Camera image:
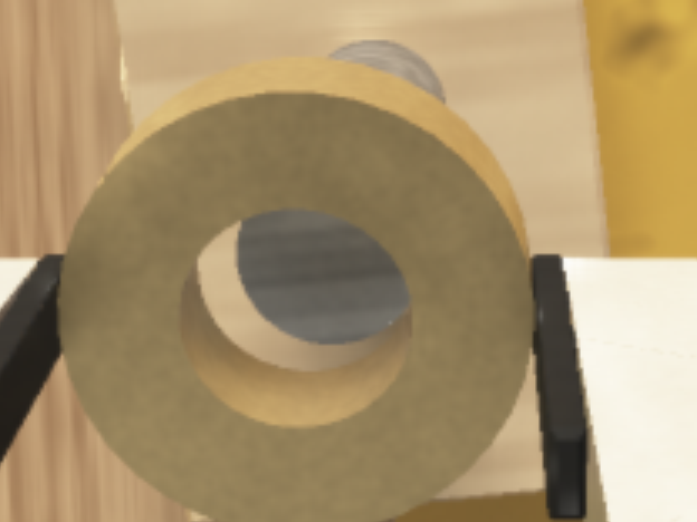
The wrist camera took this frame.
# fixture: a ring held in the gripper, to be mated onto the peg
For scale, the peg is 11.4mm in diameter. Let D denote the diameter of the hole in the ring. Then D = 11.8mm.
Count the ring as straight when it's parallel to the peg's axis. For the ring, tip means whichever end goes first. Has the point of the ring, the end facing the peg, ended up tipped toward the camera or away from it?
Toward the camera

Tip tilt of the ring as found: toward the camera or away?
As found, the tip is tilted 2° toward the camera.

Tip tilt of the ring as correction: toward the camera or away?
As correction, the tip should be tilted 2° away from the camera.

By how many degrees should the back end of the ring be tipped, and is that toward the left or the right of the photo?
2°, toward the left.

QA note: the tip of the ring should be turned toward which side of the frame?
Right

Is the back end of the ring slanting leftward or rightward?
It slants rightward.

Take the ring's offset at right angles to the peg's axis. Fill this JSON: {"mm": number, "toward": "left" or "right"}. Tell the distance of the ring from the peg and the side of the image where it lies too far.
{"mm": 0.9, "toward": "left"}

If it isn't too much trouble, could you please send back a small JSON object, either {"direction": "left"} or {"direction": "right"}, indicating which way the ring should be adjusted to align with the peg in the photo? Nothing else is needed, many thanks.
{"direction": "right"}

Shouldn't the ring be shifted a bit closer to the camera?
No

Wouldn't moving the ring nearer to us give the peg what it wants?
No

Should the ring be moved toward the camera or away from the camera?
away from the camera
